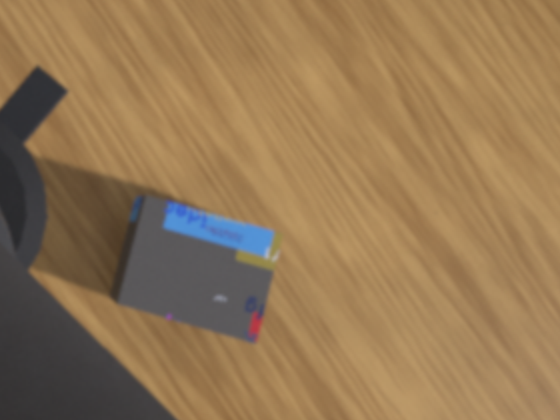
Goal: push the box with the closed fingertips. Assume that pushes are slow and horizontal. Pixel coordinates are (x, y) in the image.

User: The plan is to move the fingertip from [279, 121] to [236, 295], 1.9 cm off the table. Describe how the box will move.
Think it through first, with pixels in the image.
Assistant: In the image, it goes mostly down.
The center of mass is at [193, 266].
The push's line passes right of the center of mass.
Pushing down, right of the center of mass, turns it clockwise.
Answer: It slides, and turns clockwise by about 45° (seen from above).
